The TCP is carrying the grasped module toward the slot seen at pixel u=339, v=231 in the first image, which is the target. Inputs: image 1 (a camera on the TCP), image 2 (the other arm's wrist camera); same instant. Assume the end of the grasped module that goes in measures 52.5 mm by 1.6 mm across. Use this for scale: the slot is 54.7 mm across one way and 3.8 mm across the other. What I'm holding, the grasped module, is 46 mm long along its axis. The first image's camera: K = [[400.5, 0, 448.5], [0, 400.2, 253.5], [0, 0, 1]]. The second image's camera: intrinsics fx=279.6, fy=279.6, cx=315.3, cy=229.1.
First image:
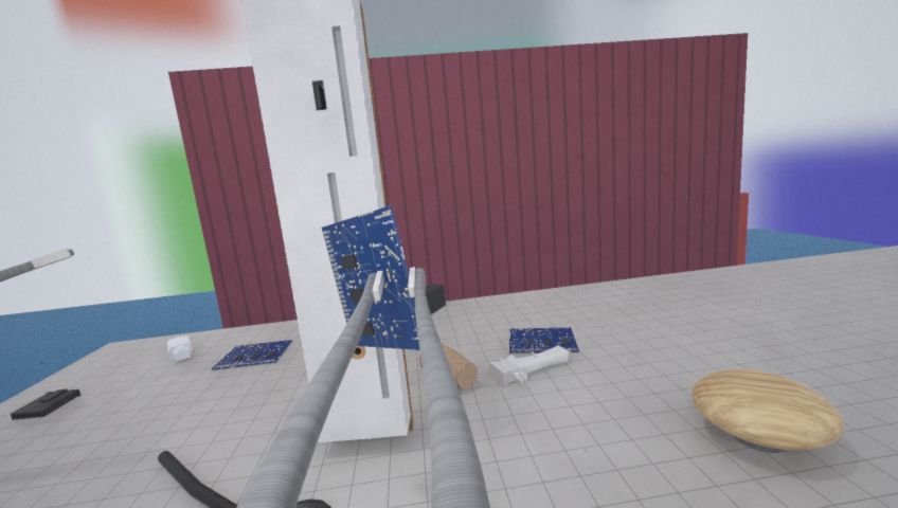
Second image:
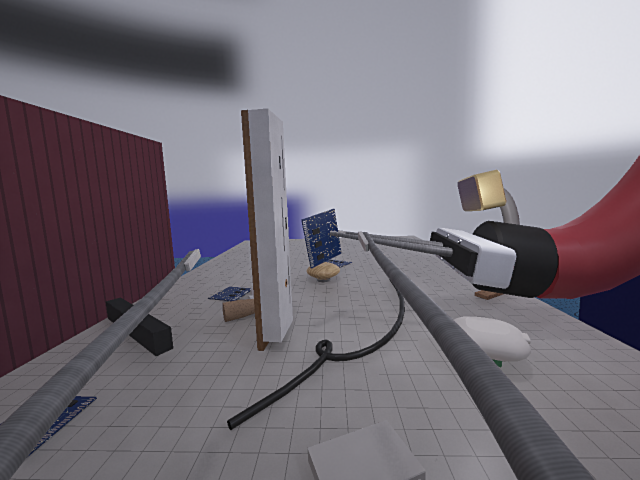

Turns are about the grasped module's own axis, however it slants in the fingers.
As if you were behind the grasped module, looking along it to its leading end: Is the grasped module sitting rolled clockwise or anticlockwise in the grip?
anticlockwise
